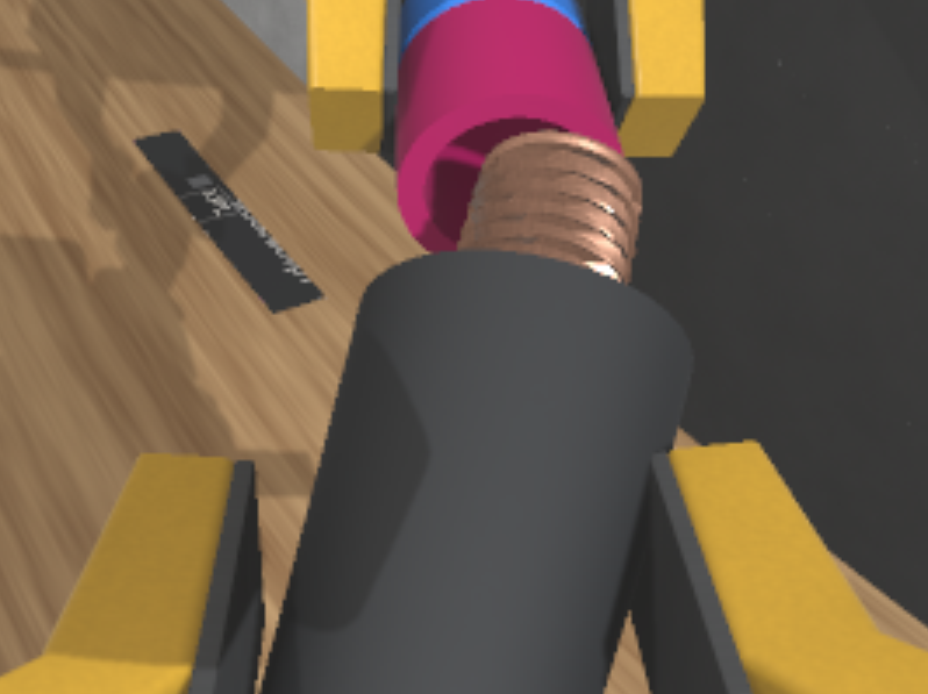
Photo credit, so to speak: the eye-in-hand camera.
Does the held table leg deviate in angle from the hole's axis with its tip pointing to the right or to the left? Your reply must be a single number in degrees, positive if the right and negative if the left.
18
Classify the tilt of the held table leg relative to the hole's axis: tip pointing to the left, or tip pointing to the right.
Right
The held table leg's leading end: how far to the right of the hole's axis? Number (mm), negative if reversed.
5
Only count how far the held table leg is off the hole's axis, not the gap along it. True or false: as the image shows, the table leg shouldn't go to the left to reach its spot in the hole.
False
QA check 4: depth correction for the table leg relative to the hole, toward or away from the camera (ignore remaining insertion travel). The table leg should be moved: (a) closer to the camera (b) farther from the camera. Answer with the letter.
b
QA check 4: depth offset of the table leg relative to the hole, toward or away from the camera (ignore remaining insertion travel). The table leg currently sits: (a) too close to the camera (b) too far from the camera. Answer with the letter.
a
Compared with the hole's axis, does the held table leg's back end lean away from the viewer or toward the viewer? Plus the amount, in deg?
Away, 13°
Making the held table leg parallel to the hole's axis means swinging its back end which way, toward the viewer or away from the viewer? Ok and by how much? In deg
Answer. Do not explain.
Toward, 13°
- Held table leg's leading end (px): (562, 181)
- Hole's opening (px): (512, 189)
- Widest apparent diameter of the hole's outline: 177 px
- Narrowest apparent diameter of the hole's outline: 137 px
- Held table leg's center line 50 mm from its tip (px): (433, 684)
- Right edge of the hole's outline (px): (599, 173)
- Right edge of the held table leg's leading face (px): (637, 184)
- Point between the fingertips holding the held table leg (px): (450, 545)
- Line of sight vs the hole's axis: 37°
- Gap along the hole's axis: 3 mm
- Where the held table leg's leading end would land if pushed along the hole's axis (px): (558, 164)
